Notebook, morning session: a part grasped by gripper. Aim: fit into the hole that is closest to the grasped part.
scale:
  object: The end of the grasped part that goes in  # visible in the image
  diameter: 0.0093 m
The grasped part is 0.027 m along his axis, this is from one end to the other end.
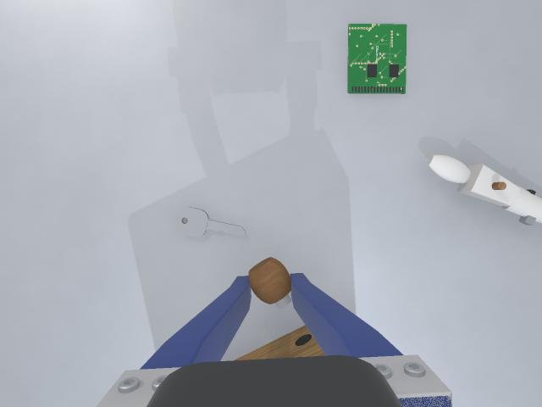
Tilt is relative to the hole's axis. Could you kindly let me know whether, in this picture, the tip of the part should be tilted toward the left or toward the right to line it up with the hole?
The tip should be tilted toward the left.

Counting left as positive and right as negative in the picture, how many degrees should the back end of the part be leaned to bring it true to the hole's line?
-6°
